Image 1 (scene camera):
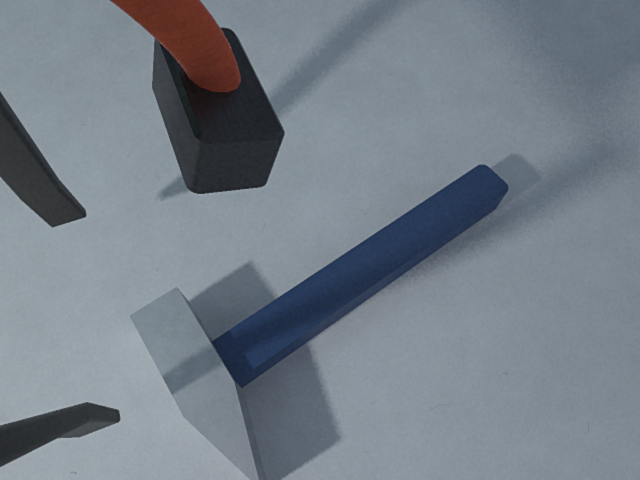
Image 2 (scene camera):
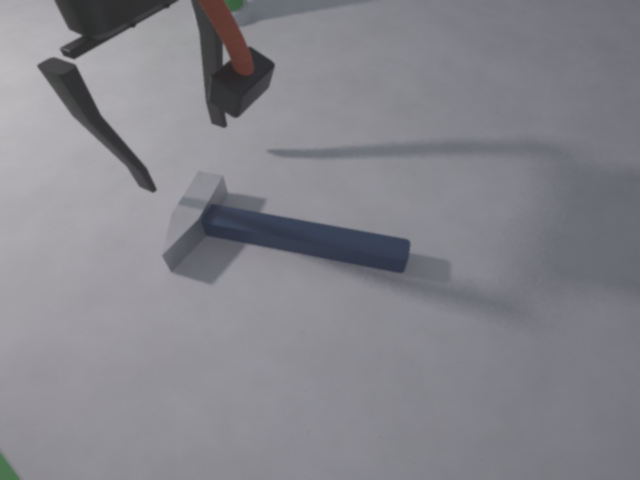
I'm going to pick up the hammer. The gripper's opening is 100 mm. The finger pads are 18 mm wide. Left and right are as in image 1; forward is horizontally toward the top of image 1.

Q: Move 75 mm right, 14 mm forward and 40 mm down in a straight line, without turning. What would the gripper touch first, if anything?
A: The hammer
